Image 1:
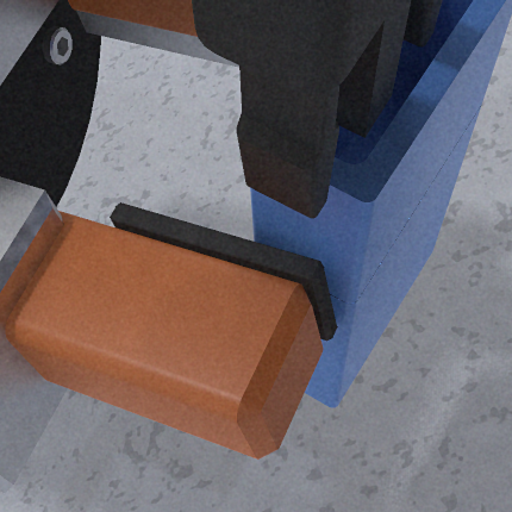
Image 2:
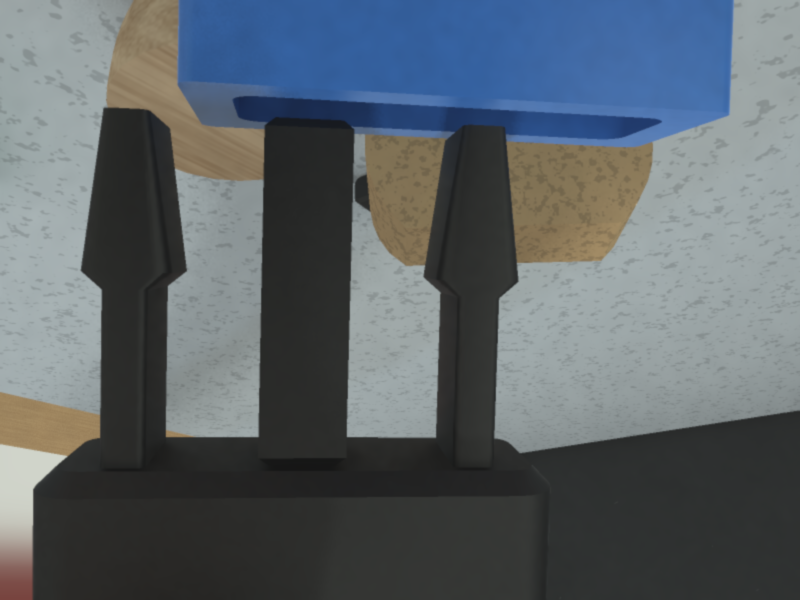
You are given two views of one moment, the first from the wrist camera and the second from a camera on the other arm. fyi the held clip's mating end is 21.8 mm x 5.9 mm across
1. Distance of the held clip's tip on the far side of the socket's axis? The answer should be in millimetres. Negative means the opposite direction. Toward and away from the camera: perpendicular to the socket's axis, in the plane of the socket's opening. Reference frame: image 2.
-1.2
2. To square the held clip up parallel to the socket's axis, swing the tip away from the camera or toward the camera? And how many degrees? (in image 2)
Away, 1°
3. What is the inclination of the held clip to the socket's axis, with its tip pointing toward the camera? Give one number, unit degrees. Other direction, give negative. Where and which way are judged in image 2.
1
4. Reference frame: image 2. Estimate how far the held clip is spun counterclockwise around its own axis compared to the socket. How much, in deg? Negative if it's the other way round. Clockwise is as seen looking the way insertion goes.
2
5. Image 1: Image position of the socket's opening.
[393, 46]
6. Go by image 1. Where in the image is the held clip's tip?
[343, 103]
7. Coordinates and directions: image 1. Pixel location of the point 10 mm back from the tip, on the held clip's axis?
[354, 11]
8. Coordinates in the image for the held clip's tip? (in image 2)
[310, 127]
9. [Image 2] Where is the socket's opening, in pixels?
[446, 120]
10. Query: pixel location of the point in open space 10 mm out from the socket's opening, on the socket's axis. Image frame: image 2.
[441, 304]
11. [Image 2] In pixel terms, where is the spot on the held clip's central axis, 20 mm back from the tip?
[301, 502]
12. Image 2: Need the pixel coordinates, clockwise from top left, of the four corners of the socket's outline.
[230, 94], [670, 119], [616, 140], [239, 120]
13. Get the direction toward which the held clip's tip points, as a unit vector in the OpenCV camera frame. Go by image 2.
[0.03, -1.00, -0.05]
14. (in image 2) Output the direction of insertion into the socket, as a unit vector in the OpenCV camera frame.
[0.03, -1.00, -0.03]
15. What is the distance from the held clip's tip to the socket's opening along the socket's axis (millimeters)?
0.8 mm
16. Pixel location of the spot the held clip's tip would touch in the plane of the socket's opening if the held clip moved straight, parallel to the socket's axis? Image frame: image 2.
[310, 111]
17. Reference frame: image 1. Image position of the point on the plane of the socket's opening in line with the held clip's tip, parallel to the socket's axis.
[342, 110]
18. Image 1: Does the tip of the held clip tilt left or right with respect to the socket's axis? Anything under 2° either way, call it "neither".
neither
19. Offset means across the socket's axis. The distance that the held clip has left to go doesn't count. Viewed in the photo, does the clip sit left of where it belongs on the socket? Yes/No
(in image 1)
Yes
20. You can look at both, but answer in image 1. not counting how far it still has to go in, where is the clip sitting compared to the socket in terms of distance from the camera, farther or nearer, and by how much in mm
nearer, 6.6 mm
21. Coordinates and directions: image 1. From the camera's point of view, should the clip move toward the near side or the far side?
Toward the far side.
